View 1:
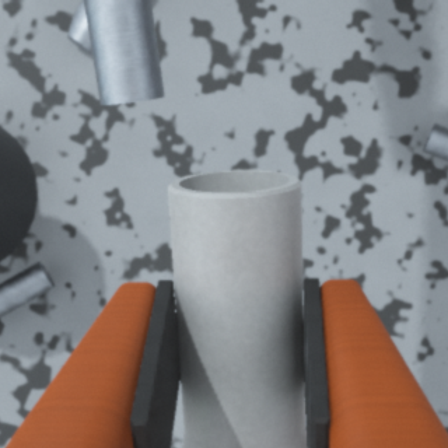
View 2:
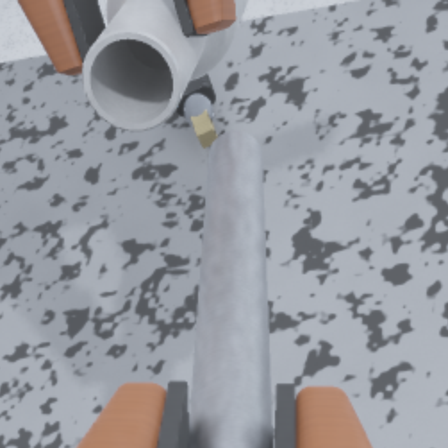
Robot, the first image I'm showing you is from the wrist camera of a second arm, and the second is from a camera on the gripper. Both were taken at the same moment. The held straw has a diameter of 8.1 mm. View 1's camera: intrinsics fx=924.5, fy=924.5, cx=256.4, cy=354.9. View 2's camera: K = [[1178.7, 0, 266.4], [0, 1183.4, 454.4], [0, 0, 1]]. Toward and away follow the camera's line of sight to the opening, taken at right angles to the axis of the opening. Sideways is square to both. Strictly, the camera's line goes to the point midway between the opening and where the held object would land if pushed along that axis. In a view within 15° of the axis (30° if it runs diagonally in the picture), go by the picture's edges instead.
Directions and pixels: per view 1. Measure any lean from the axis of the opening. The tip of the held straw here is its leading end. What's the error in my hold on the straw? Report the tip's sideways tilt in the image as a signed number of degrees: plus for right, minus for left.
4°
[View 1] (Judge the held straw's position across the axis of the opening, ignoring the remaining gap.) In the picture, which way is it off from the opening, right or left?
left
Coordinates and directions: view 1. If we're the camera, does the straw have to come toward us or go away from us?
toward us
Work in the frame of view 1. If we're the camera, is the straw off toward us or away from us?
away from us
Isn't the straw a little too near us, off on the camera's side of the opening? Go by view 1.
No
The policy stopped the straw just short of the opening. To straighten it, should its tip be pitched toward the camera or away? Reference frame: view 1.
Its tip should be pitched away from the camera.
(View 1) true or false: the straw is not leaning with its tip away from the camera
true
